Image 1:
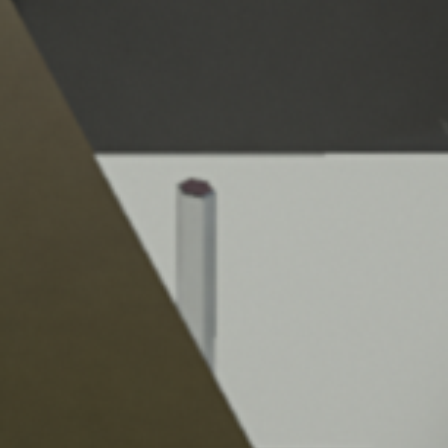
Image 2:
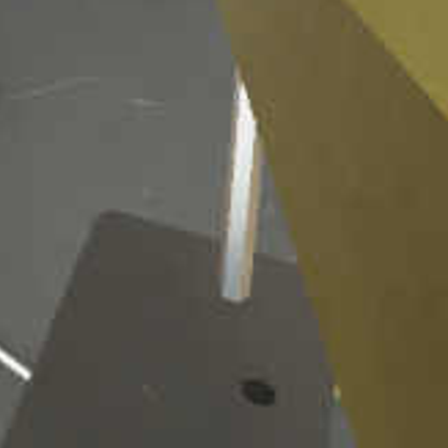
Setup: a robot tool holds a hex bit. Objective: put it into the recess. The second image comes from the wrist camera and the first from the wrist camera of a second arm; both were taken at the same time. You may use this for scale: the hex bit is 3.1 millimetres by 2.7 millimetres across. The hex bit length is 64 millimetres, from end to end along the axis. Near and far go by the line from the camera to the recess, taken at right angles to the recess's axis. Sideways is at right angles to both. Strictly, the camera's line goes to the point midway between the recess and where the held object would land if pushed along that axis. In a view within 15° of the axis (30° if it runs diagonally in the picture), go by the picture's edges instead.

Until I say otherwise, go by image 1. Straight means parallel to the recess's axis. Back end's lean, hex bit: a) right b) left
a
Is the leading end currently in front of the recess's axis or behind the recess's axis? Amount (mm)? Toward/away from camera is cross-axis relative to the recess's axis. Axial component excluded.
behind, 2 mm
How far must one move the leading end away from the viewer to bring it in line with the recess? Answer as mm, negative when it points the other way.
-2
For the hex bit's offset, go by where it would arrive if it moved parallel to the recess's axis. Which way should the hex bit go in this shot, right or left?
It should go right.
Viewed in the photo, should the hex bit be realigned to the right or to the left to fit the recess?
Right
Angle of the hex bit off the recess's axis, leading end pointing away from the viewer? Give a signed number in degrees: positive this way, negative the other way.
-1
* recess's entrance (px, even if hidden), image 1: [246, 112]
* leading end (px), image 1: [196, 186]
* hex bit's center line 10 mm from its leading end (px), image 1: [195, 303]
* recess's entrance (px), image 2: [258, 389]
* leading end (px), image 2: [233, 292]
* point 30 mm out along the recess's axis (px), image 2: [287, 110]
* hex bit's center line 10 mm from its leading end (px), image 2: [241, 204]
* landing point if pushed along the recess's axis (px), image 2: [226, 360]
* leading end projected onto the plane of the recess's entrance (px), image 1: [200, 91]
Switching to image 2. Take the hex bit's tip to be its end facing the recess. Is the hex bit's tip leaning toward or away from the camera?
It's leaning away from the camera.
